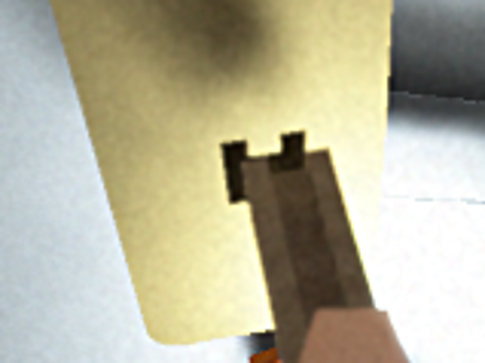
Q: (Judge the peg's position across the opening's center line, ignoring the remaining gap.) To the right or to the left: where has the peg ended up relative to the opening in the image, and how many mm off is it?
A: To the right, 2.0 mm

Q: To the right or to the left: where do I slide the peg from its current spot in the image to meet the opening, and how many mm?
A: To the left, 2.0 mm

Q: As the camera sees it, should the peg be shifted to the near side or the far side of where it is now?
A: the far side
